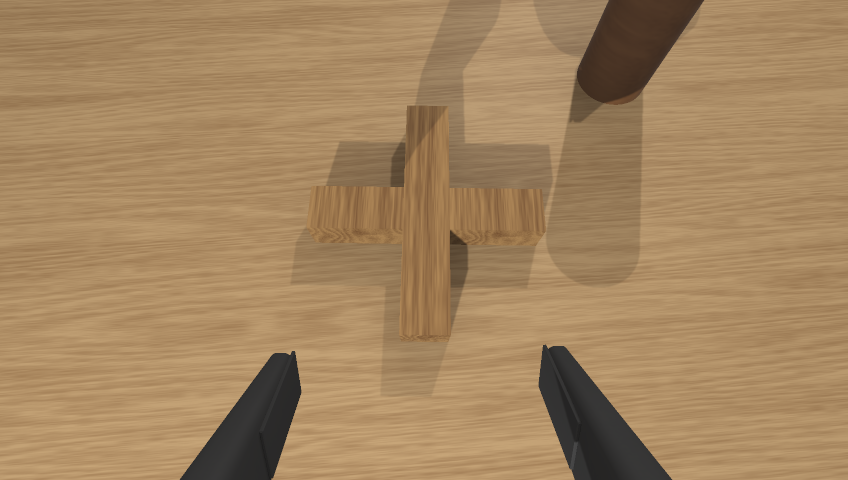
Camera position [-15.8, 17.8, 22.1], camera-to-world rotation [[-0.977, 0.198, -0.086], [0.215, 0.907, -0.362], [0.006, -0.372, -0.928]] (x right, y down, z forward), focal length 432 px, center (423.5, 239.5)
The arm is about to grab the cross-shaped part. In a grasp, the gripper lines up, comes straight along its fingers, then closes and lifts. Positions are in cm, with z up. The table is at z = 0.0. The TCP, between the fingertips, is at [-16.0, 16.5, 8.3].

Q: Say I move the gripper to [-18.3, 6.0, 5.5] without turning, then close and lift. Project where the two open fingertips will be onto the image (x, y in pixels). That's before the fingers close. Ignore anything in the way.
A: [338, 133] and [500, 130]

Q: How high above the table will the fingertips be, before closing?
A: 5.5 cm

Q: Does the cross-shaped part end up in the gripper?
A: No.
